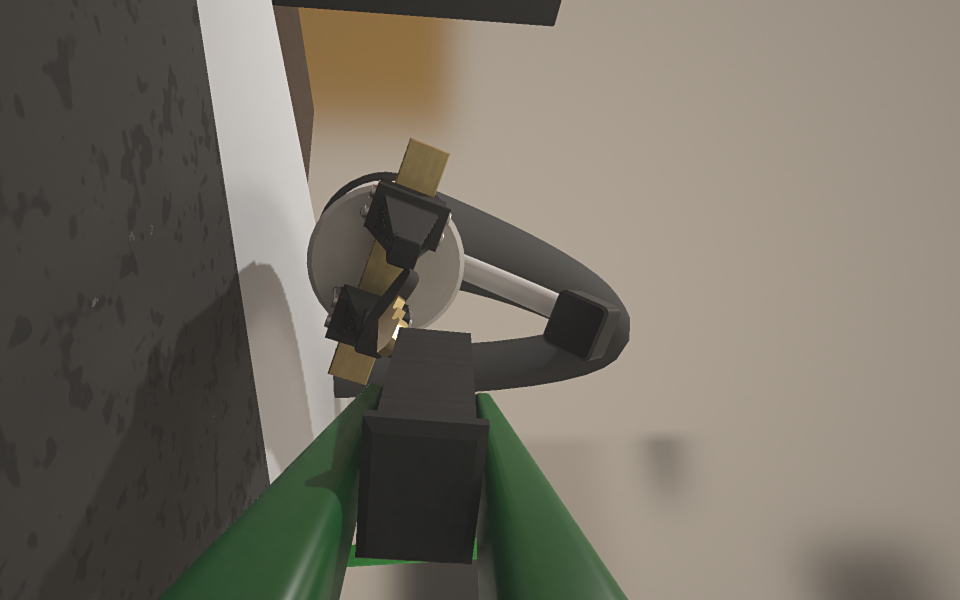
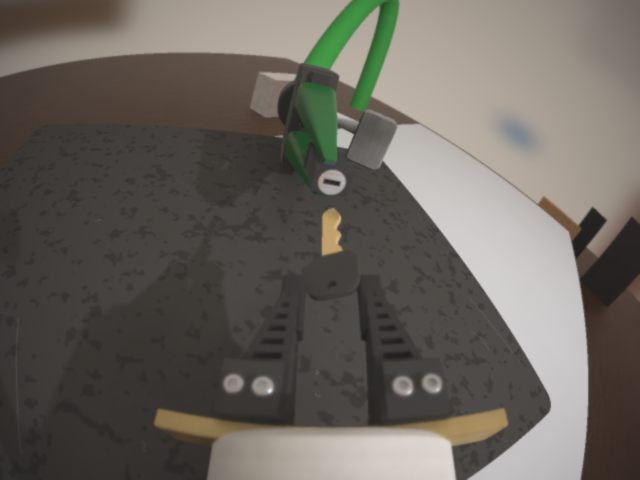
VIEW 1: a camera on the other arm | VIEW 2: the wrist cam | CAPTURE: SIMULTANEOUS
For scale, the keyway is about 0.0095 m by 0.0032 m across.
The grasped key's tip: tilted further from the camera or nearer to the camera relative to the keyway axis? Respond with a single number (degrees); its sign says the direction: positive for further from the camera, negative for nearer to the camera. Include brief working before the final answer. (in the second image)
Tip at (331, 210)
50 mm back along its center line: (332, 285)
If it were straight, that would be at (349, 277)
The difference has a component of 3.6 px further from the camera
At about 1.84 px/mm, that's 3.6 / 1.84 = 2.0 mm
Its tail end leans asin(2.0 / 50) = 2° that way, so its tip points nearer to the camera
=> -2
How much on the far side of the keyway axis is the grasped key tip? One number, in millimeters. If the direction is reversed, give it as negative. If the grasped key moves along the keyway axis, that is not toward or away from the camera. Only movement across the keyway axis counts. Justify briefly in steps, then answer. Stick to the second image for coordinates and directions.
The second image: tip at (331, 210), keyway at (331, 182)
The first image: tip at (393, 344), keyway at (430, 377)
Let g be the gap along the axis, d the offset away from the second image's camera, and s the offset to the right in the second image
s ≈ -4.2 mm
In the second image it looks 13.5 mm out along the axis: 0.45 g + 0.89 d + 0.03 s = 13.5
In the first image it looks -9.1 mm across the axis (right is positive): -0.87 d + 0.5 s = -9.1
Solving: g = 14.4 mm, d = 8.0 mm
=> +8.0
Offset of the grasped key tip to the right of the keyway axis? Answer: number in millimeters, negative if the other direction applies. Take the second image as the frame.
-4.2
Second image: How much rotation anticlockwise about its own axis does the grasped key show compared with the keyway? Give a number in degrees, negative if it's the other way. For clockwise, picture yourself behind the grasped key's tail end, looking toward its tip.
+34
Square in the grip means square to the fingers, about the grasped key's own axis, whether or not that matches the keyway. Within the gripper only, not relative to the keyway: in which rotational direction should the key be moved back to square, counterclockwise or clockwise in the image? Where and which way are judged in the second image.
Clockwise
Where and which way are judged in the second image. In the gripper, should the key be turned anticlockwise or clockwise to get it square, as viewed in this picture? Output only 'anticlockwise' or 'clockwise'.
clockwise
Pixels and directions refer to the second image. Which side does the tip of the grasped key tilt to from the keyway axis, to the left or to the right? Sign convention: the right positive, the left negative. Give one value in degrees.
+8
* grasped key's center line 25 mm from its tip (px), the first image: (392, 317)
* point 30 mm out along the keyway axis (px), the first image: (435, 325)
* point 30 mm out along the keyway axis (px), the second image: (341, 211)
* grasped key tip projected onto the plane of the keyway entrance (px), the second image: (328, 197)
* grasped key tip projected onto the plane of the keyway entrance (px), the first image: (385, 372)
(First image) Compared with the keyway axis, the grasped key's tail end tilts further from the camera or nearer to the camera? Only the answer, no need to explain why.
further
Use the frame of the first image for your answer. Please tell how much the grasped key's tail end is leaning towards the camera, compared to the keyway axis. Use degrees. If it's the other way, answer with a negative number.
-6
